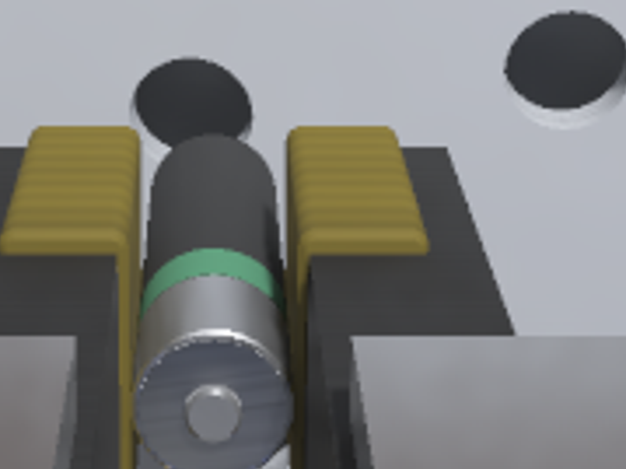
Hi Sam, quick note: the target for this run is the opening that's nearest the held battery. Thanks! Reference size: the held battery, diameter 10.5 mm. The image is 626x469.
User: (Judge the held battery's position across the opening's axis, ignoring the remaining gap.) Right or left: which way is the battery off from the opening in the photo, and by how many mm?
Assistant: Right, 3 mm
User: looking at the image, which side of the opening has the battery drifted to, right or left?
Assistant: right
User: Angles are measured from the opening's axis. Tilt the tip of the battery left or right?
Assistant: Right
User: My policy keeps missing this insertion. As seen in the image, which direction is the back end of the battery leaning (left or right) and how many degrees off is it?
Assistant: Right, 2 degrees
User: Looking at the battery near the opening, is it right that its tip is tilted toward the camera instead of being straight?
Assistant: No
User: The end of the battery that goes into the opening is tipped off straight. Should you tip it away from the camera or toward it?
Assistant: toward
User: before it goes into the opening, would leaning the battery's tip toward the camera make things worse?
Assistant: no
